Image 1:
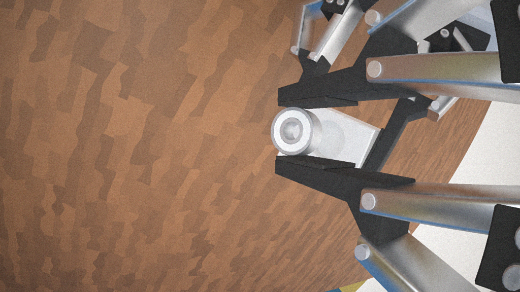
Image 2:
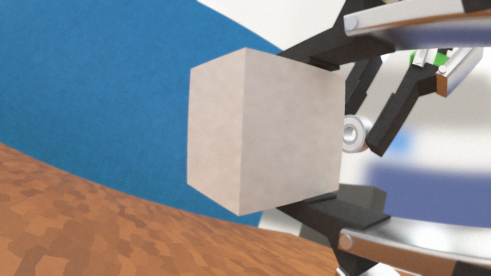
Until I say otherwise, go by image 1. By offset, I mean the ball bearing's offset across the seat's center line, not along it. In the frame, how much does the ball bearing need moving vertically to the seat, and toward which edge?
3 mm, toward the bottom edge
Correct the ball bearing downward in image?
Yes
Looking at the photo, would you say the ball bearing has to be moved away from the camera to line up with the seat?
No
